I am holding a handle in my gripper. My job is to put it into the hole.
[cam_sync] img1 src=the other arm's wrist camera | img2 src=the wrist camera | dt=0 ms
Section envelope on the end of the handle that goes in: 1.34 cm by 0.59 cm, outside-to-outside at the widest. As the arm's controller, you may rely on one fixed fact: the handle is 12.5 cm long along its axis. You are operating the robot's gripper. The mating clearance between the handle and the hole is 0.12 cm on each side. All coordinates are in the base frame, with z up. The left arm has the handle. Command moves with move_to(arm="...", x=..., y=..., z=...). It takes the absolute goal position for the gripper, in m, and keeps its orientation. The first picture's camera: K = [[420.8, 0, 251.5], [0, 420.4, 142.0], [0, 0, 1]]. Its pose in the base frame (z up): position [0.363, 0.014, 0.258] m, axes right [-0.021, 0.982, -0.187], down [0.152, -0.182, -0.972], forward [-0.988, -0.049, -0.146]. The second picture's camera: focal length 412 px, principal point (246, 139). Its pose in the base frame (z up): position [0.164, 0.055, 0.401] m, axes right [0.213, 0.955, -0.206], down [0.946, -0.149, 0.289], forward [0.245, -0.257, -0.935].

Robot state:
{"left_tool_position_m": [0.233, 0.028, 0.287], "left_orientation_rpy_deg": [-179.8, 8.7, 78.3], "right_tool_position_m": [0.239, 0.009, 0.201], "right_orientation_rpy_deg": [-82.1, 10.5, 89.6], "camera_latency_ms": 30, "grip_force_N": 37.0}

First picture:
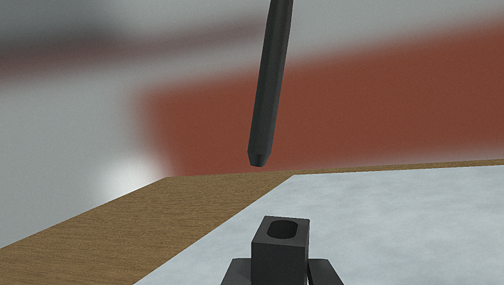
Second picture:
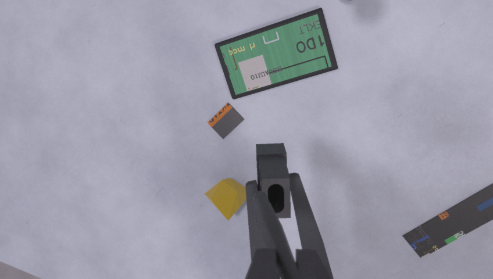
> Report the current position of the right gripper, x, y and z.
[0.239, 0.009, 0.201]
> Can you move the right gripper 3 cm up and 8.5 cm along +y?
move_to(arm="right", x=0.239, y=0.094, z=0.231)
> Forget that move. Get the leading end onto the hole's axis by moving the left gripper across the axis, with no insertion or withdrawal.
move_to(arm="left", x=0.240, y=0.036, z=0.285)
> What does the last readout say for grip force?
37.0 N
